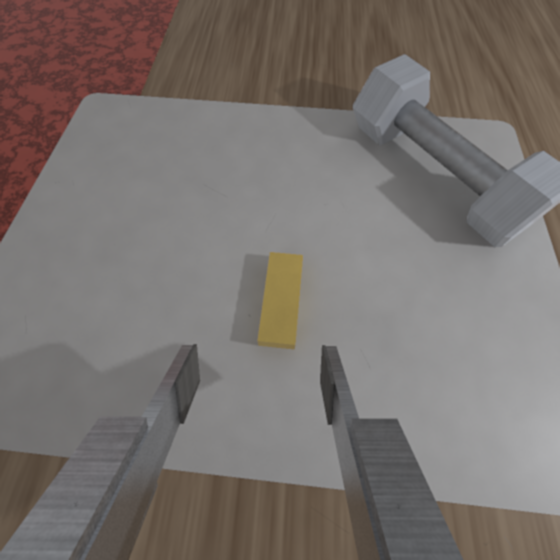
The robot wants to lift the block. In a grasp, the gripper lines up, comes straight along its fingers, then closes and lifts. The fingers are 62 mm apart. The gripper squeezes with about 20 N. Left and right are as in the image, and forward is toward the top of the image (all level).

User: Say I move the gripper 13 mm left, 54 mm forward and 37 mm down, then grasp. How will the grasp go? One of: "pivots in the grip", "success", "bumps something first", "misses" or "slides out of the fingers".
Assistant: bumps something first
